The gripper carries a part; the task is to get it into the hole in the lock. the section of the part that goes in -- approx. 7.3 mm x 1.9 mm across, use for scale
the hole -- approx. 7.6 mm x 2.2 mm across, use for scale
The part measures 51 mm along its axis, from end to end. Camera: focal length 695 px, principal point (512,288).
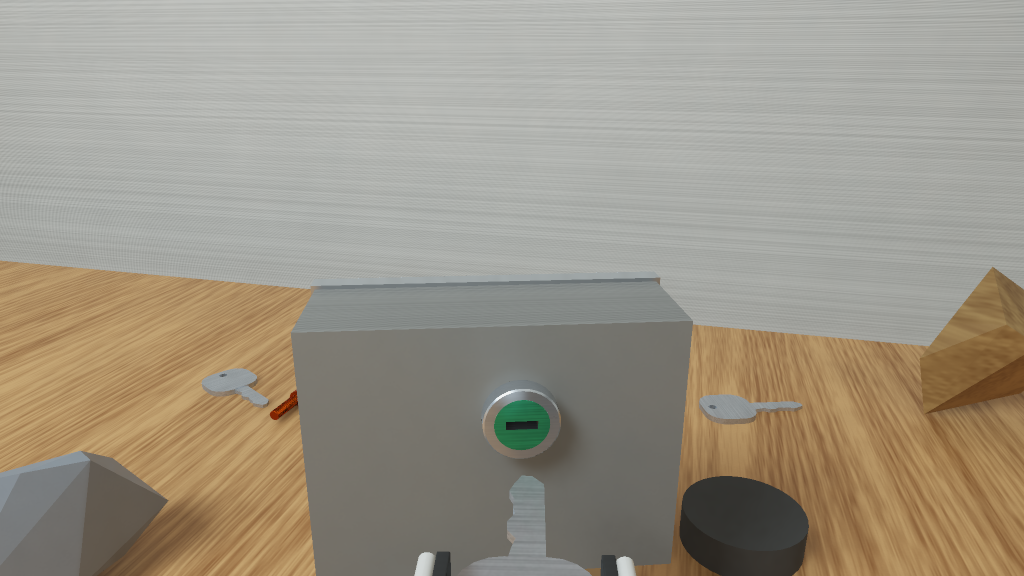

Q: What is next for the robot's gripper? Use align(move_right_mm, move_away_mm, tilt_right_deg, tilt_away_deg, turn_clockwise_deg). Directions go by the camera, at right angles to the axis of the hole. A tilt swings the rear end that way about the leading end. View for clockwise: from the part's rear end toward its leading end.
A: align(1.4, -3.0, 7, 1, 0)
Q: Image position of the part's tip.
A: (526,479)
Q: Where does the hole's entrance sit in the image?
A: (522,425)
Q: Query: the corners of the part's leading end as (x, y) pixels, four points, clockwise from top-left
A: (521,475), (531,475), (531,483), (521,483)
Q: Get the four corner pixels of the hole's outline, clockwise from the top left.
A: (506,422), (538,420), (538,428), (506,430)
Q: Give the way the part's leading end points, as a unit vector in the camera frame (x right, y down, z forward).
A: [0.03, -0.31, 0.95]
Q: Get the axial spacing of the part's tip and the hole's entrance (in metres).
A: 0.0172
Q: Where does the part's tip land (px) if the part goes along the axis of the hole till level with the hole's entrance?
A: (518,437)
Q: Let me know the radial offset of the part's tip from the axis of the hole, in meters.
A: 0.0033
